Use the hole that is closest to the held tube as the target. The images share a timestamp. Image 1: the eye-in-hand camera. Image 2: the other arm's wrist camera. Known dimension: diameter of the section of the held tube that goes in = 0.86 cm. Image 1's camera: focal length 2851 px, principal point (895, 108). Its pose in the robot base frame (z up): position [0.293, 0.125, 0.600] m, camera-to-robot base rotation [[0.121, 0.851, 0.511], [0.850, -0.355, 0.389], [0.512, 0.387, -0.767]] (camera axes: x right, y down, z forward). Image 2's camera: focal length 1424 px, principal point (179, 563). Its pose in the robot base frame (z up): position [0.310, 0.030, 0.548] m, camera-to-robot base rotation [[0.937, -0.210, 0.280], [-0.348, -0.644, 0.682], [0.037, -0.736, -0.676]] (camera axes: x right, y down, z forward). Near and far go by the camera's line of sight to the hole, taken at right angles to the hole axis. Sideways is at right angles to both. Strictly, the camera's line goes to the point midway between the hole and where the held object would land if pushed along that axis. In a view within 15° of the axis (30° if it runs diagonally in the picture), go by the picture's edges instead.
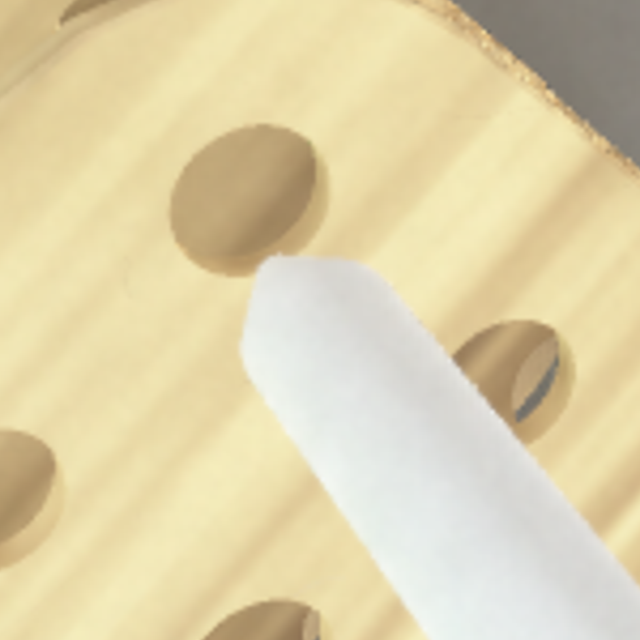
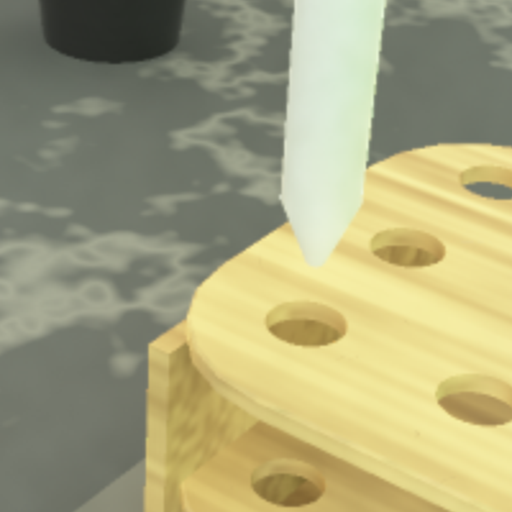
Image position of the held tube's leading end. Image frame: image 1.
(276, 272)
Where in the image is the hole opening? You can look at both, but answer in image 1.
(251, 201)
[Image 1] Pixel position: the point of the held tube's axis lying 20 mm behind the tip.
(403, 442)
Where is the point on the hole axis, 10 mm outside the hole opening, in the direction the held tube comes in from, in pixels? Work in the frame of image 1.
(313, 277)
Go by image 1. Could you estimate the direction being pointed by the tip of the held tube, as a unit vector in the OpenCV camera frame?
[-0.48, -0.37, 0.80]
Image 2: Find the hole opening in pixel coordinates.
(306, 323)
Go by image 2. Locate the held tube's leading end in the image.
(315, 261)
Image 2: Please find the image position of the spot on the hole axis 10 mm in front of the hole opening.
(315, 246)
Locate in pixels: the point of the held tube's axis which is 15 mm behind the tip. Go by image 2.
(327, 136)
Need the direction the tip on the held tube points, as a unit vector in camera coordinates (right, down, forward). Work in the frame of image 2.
[-0.01, 0.71, 0.70]
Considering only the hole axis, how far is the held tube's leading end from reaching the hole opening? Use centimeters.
0.92 cm
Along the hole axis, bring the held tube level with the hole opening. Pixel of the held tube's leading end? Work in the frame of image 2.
(307, 332)
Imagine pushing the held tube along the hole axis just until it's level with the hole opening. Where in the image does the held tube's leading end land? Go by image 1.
(220, 203)
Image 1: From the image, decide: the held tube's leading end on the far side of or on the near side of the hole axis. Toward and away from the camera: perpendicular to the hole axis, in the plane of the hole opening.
near side
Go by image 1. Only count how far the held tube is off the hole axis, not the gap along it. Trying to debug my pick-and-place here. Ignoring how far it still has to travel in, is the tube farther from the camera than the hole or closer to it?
Closer
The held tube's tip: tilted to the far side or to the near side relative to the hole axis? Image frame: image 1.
far side
